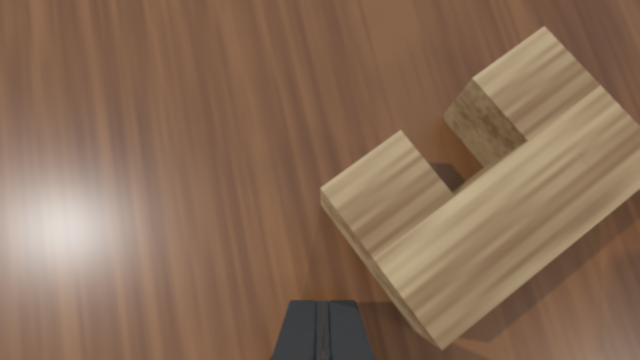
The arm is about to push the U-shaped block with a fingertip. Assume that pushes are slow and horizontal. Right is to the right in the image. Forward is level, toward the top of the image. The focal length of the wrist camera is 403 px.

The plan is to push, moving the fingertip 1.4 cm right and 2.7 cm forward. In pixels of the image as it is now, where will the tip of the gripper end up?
(369, 230)

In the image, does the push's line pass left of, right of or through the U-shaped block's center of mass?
Left of it

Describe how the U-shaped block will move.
It slides, and turns clockwise by about 10° (seen from above).
